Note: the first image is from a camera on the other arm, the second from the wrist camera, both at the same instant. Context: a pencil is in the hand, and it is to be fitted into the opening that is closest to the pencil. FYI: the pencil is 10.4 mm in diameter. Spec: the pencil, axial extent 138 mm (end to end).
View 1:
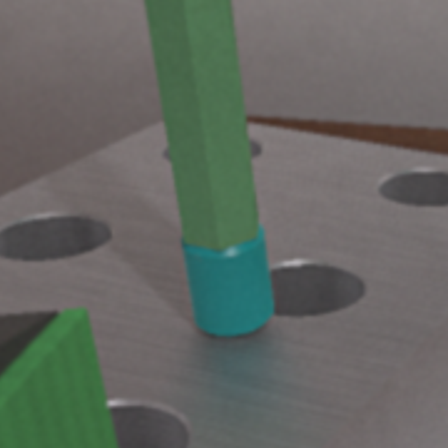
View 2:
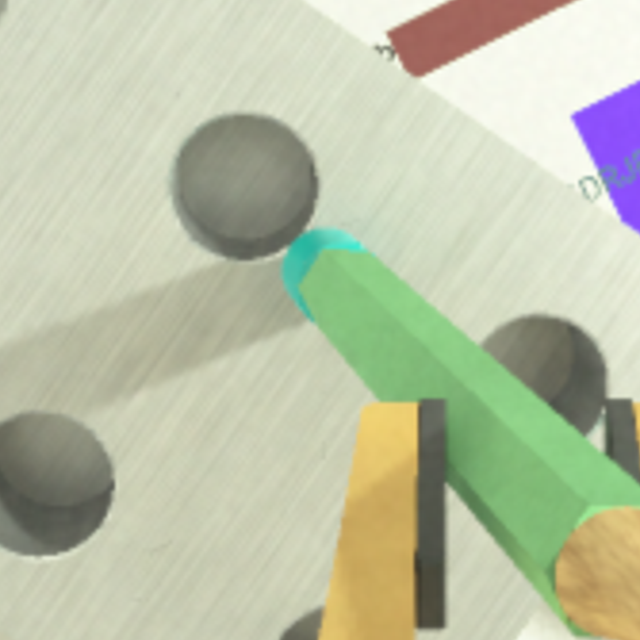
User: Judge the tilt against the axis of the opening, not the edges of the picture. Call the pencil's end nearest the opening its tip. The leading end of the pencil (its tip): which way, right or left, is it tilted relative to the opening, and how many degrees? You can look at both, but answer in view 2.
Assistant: Left, 7°
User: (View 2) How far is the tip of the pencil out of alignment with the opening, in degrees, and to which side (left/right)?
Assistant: 7 degrees, left
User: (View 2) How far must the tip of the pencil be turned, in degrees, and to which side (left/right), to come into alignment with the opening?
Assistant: 7 degrees, right
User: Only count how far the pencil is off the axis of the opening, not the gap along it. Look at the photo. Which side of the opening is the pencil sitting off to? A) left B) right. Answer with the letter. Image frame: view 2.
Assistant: B
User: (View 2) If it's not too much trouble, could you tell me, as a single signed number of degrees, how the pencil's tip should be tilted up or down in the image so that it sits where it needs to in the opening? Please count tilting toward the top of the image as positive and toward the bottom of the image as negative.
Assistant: -4°
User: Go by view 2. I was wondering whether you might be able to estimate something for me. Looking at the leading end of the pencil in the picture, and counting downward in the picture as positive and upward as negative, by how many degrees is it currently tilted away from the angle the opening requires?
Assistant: -4°
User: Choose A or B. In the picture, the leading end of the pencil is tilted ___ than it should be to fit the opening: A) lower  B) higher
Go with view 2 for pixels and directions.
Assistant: B
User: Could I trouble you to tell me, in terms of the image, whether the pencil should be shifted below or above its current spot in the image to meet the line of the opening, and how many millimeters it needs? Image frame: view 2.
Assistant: Above, 10 mm
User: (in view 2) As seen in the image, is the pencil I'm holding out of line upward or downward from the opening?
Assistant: downward
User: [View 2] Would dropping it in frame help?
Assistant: No
